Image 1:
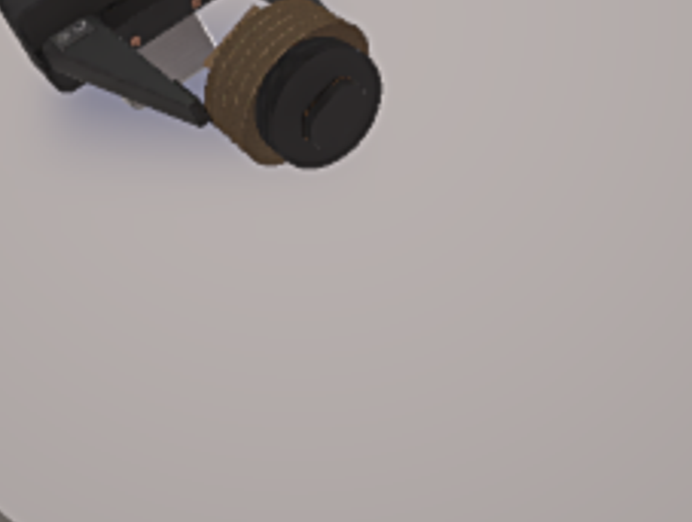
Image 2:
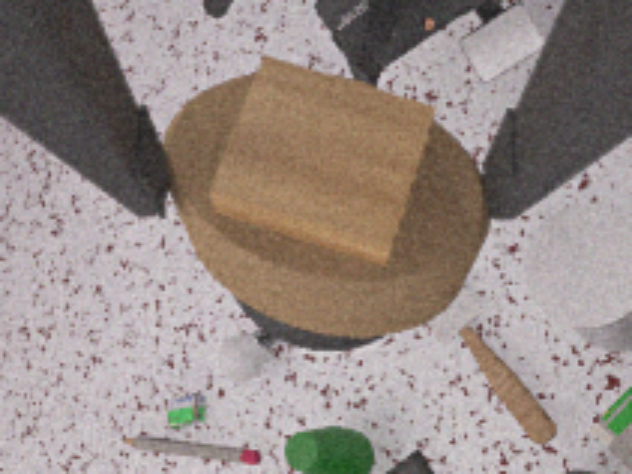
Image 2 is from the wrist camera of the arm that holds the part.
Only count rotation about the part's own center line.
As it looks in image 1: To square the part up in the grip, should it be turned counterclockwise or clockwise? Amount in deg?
clockwise, 18 degrees
